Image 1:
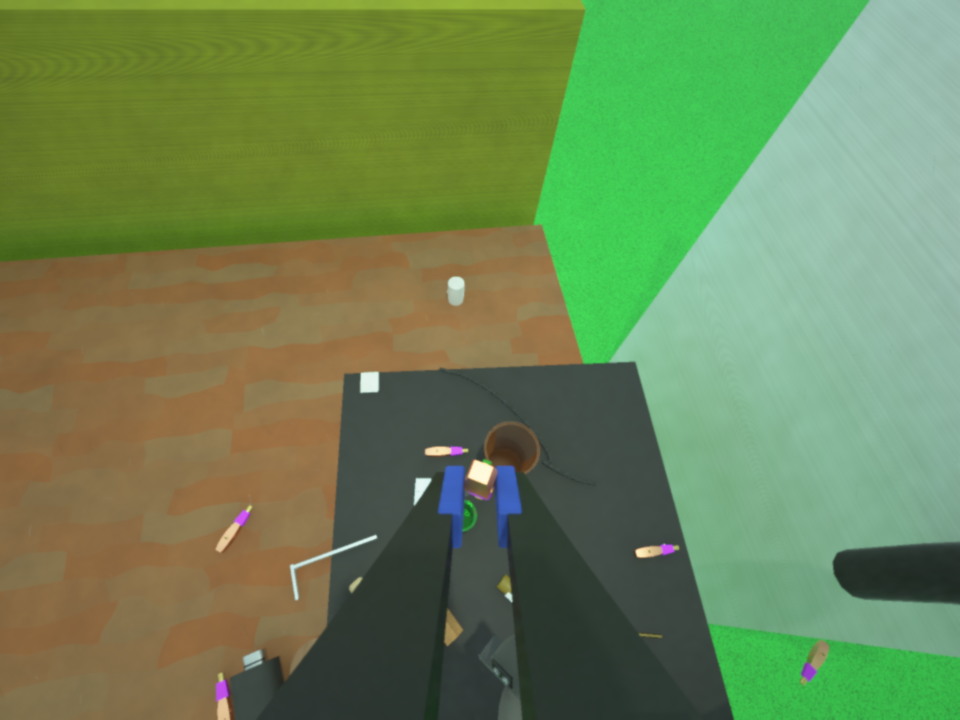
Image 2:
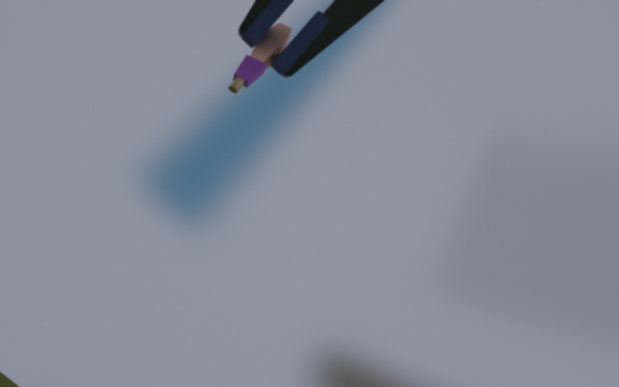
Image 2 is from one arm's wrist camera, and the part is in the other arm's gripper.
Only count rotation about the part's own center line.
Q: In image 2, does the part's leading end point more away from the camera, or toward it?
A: Toward
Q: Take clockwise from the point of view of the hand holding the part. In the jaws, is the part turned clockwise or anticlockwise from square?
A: Clockwise
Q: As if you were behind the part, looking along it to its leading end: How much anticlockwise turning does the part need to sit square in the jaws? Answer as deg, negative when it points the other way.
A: +21
